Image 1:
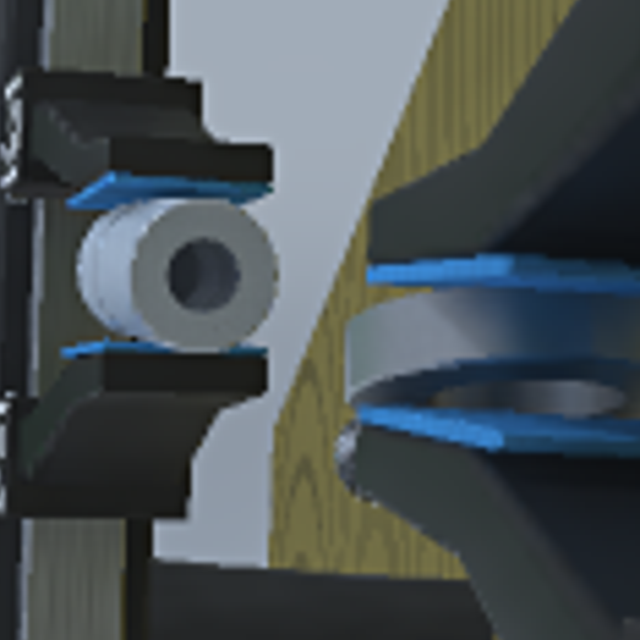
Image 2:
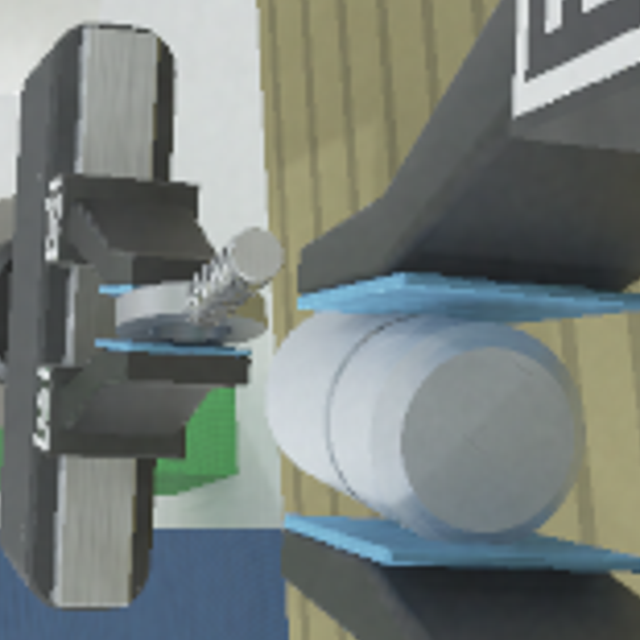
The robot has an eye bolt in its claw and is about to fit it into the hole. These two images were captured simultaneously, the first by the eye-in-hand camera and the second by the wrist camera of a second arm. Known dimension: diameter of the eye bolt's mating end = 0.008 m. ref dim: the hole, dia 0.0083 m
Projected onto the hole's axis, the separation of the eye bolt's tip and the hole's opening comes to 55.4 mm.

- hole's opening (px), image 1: (203,275)
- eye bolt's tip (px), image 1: (378,459)
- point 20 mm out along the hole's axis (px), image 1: (248,280)
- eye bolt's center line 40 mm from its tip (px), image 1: (546,351)
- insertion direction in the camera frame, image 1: [-0.28, 0.00, 0.96]
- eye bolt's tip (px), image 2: (257,254)
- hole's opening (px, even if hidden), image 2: (350,394)
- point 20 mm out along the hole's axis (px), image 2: (297,376)
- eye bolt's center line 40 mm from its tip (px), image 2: (184,322)
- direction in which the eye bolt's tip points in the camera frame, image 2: [0.30, -0.23, -0.93]
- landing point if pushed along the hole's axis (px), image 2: (389,256)
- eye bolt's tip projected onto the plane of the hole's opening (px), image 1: (221,400)
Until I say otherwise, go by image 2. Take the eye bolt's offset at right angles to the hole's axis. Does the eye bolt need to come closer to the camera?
Yes.
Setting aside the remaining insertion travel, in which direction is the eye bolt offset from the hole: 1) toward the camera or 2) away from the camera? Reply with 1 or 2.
2
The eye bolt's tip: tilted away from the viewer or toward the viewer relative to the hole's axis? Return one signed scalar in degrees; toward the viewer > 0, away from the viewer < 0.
-1
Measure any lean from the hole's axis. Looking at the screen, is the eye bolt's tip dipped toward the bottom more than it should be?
No
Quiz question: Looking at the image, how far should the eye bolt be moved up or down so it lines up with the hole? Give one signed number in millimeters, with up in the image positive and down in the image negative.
-13.9 mm
